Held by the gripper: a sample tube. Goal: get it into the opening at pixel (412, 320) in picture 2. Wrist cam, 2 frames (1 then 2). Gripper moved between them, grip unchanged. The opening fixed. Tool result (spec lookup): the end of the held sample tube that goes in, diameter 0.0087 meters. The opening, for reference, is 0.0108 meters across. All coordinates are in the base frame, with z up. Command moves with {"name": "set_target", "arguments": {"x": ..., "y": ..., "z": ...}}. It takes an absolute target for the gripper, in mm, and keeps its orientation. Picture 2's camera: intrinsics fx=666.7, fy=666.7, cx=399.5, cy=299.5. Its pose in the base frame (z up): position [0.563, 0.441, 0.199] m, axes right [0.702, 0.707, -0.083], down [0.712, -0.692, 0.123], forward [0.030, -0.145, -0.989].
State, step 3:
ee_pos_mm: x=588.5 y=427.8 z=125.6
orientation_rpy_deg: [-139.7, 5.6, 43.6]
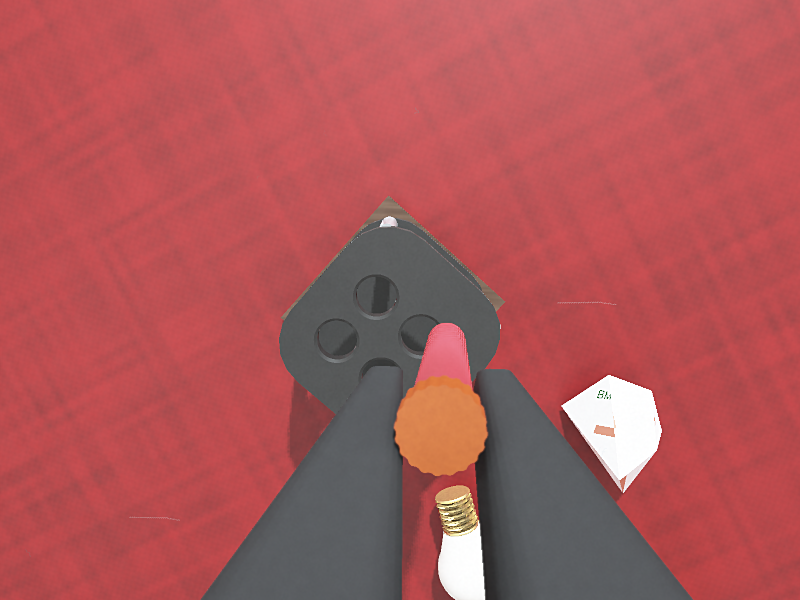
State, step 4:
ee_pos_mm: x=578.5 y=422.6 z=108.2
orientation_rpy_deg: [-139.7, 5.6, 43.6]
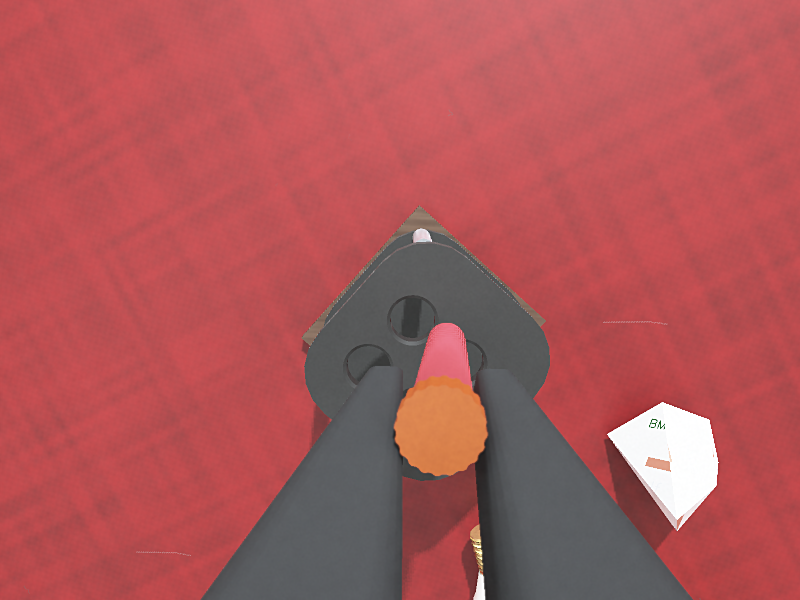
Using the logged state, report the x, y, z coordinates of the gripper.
x=578.5 y=422.6 z=108.2
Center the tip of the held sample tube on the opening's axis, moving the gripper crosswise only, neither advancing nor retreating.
{"name": "set_target", "arguments": {"x": 570.5, "y": 419.6, "z": 109.0}}
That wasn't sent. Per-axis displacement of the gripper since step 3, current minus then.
x=-10.0 y=-5.2 z=-17.4
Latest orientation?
[-139.7, 5.6, 43.6]
